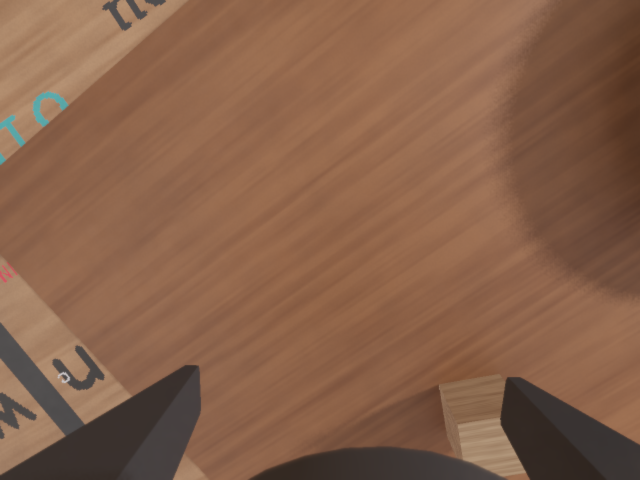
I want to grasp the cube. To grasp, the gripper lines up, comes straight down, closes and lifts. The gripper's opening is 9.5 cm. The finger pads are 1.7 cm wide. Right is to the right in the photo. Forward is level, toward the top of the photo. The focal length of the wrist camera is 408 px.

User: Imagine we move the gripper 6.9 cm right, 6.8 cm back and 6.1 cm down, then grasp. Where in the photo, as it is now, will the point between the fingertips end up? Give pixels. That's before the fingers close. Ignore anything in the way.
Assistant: [481, 445]

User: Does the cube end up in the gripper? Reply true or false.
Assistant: true
